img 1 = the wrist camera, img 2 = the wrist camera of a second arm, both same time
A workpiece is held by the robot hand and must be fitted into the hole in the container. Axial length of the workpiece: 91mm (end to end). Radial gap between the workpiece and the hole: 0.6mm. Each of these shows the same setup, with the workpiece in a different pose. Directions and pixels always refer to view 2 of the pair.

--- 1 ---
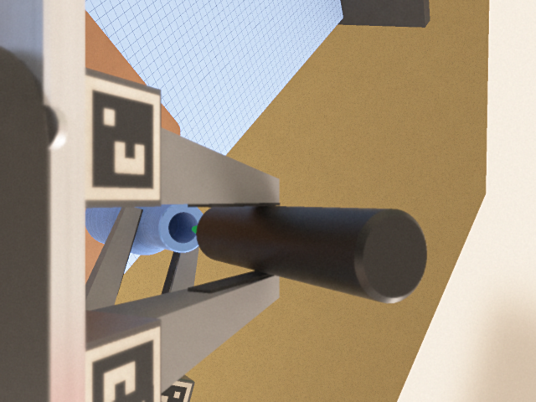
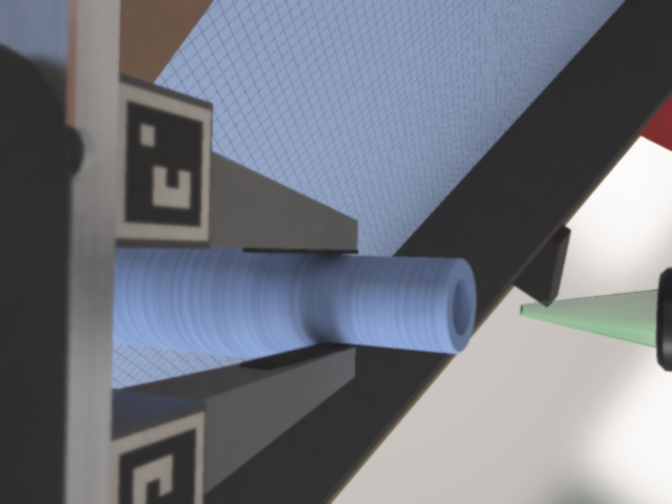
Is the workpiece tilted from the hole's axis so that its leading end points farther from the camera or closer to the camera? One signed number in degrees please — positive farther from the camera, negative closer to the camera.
0
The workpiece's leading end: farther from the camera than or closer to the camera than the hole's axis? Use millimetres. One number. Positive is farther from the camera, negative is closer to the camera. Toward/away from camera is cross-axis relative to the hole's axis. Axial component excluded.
0.0
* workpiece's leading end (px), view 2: [521, 309]

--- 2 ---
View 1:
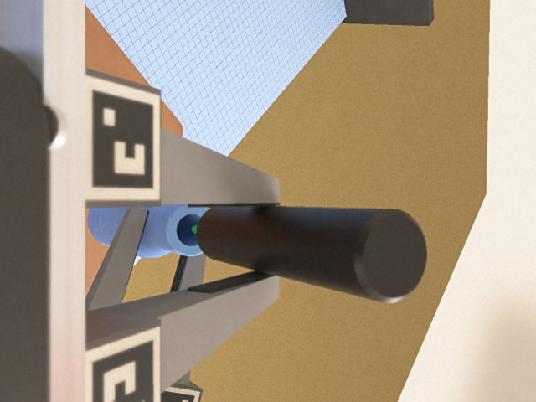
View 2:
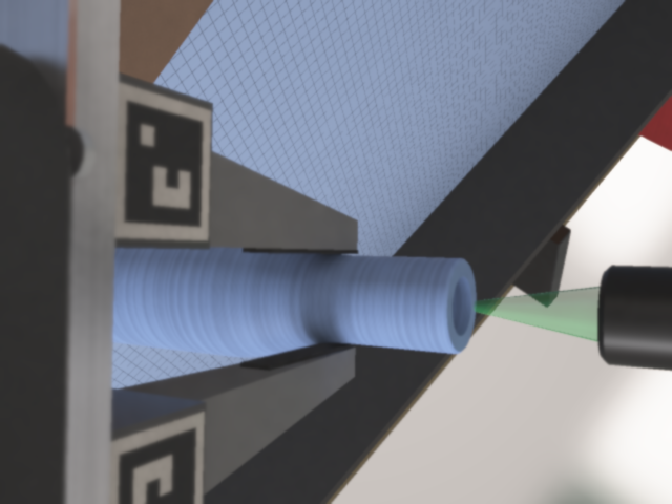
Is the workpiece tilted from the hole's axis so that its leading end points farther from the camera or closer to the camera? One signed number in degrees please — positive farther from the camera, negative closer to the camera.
0
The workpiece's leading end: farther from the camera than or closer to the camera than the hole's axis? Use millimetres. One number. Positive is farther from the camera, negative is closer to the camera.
0.4
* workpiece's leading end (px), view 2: [475, 306]

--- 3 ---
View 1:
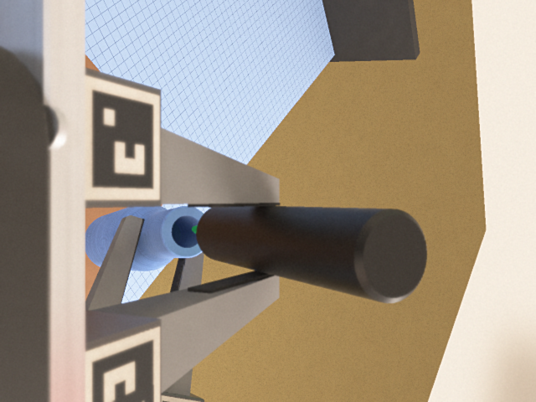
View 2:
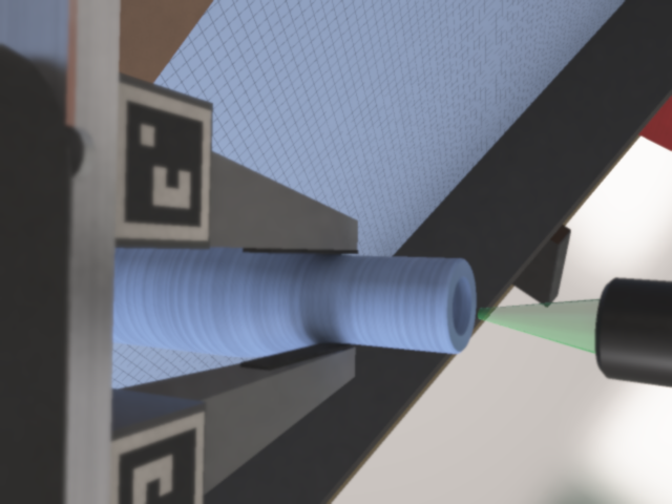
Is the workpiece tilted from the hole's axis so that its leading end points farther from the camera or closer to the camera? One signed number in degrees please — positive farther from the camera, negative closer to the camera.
5
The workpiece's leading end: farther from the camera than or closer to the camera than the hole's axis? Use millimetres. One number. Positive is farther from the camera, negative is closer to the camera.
1.1
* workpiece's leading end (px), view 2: [479, 313]

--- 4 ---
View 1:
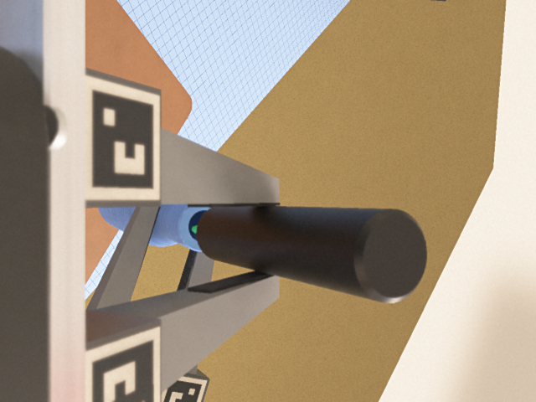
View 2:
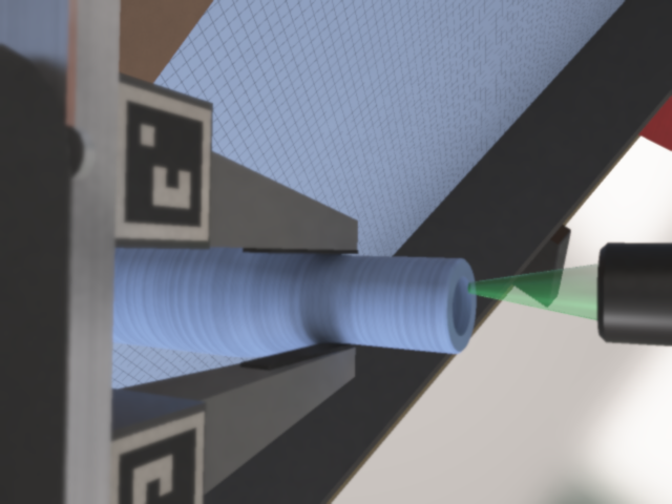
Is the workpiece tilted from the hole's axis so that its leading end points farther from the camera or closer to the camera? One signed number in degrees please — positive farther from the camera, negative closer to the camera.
-4
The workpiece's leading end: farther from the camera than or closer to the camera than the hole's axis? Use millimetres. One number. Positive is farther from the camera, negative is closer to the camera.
-1.9
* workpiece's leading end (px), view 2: [469, 287]

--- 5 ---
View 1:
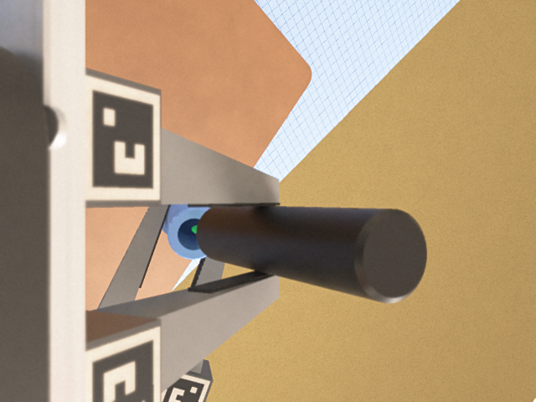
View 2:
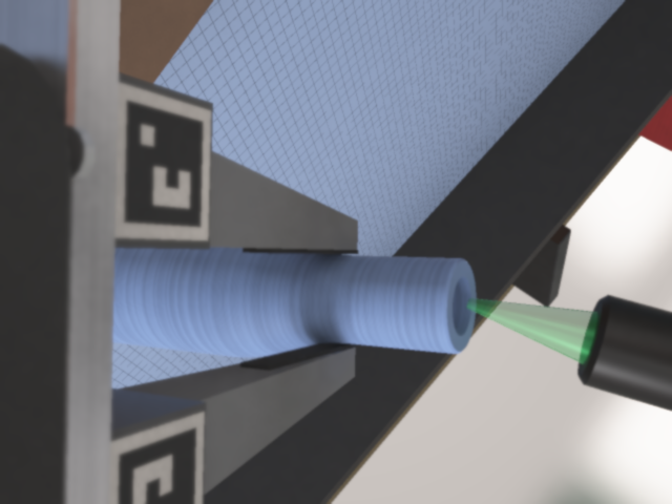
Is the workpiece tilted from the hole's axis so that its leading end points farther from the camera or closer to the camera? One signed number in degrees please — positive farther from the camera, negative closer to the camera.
-16
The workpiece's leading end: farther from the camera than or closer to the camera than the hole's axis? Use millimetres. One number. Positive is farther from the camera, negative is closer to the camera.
1.7
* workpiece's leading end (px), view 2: [468, 302]

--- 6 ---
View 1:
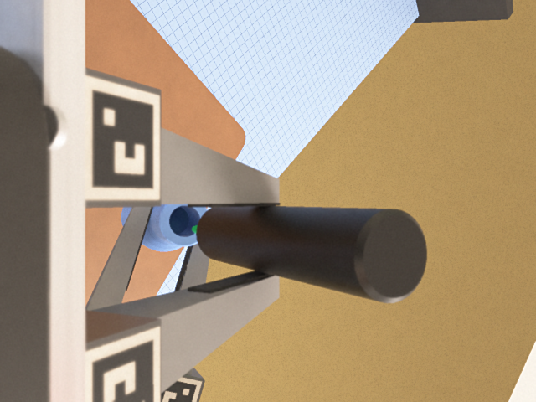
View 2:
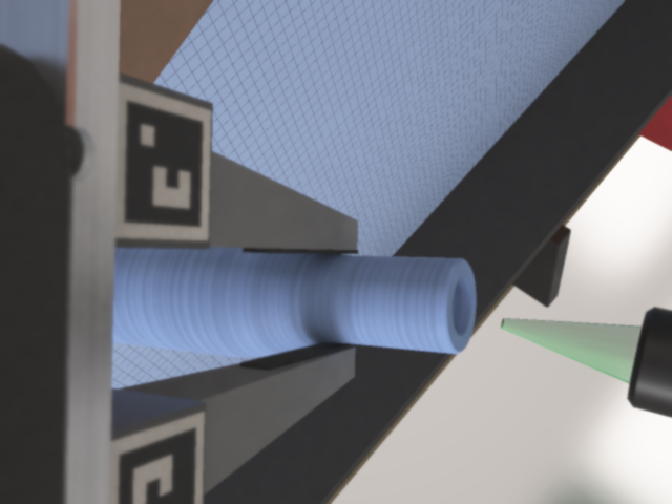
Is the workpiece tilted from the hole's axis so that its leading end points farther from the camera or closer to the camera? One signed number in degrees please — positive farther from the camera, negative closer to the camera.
-3
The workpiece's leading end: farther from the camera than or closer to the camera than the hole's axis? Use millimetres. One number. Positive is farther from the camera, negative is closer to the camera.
-1.5
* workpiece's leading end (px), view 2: [502, 323]
